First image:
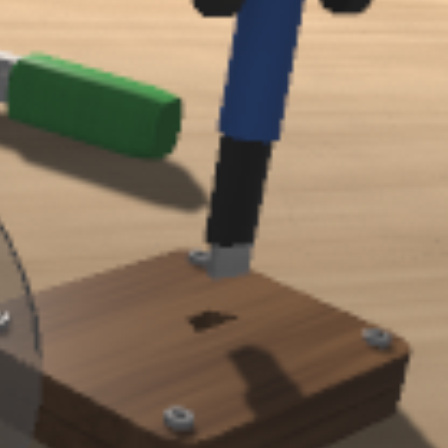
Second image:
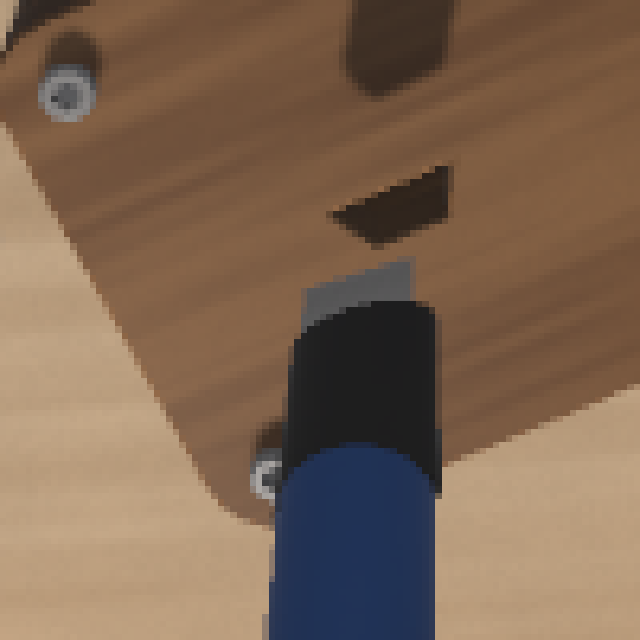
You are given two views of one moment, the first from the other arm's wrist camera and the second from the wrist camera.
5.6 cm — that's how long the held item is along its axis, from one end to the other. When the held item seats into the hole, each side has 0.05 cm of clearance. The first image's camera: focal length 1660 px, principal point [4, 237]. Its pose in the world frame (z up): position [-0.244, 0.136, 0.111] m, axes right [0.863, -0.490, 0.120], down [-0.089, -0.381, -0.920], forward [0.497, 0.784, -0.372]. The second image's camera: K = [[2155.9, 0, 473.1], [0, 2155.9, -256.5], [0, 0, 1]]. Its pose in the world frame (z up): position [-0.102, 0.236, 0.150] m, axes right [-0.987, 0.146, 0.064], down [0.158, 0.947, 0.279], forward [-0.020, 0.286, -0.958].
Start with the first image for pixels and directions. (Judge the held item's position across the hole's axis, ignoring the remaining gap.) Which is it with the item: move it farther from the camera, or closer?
Move it closer to the camera, 3.6 mm.
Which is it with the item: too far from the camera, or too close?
Too far from the camera, 3.6 mm.
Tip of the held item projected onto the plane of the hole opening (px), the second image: [364, 242]
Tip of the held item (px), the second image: [366, 287]
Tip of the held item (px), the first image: [223, 274]
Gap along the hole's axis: 6.3 mm
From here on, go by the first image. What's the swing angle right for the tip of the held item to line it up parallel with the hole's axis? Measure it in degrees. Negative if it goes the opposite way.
-1
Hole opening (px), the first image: [208, 319]
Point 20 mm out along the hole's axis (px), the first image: [231, 197]
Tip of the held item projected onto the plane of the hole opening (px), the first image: [216, 311]
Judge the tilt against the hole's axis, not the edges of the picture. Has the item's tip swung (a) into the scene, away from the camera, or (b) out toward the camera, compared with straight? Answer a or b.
b
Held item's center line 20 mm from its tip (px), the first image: [245, 147]
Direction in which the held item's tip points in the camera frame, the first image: [-0.13, 0.95, 0.28]
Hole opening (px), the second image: [401, 209]
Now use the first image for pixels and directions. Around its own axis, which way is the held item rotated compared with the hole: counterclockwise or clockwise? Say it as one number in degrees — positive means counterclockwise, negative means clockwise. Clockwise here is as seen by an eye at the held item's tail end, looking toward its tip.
-5
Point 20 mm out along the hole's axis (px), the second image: [412, 363]
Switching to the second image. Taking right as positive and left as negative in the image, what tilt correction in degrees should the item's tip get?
-3°
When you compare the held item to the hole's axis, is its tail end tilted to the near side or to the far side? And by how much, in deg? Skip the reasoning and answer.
5° to the far side
